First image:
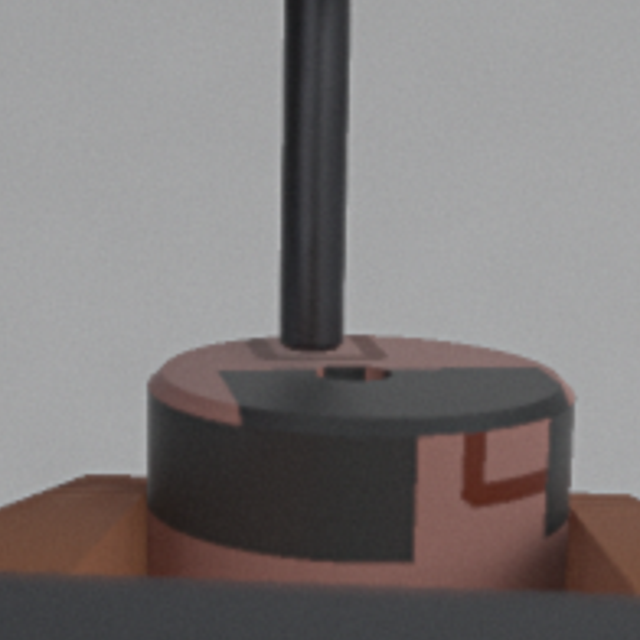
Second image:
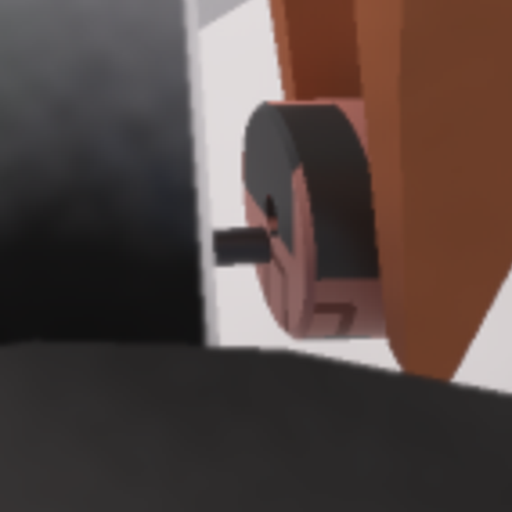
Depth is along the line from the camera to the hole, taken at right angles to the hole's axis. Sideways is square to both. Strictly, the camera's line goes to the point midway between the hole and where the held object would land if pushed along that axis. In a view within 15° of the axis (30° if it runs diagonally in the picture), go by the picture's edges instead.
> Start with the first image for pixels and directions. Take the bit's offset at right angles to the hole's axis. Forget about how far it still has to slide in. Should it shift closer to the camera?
Yes
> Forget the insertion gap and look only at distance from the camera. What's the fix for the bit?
Move it toward the camera.
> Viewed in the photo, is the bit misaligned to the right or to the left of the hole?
Left
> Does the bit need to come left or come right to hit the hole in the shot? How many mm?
Right, 2.9 mm
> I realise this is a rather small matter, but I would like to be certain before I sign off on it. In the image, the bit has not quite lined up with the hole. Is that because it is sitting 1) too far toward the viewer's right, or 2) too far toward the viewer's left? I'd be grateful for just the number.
2
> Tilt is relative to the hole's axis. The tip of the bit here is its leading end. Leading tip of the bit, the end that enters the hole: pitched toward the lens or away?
Toward the lens
